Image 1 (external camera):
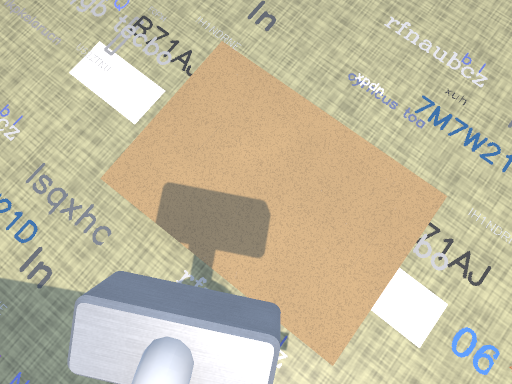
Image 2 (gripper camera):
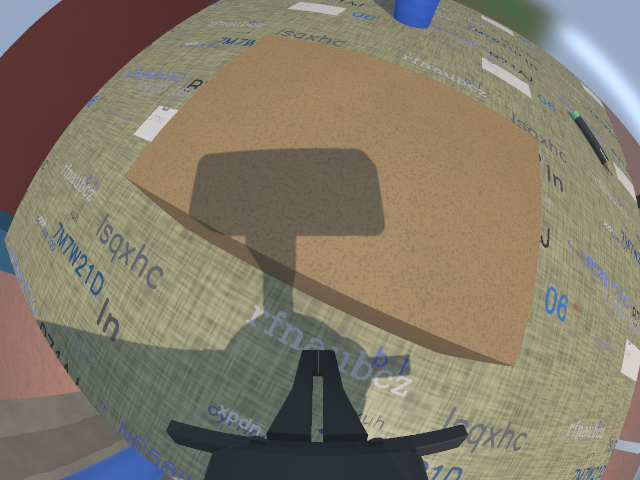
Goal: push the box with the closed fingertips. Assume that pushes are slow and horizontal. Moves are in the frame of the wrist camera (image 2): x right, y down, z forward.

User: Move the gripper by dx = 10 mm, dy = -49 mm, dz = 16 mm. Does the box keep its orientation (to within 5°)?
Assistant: Yes
